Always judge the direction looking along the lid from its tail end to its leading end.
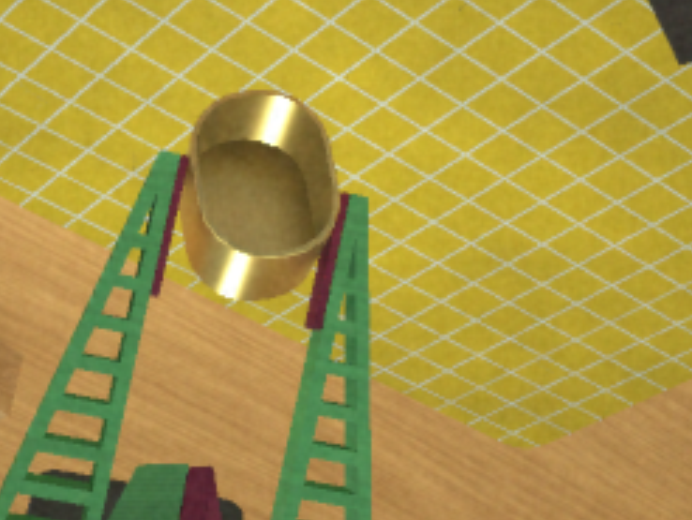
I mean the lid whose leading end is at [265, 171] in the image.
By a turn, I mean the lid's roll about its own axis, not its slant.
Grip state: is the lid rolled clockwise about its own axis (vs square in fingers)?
Yes
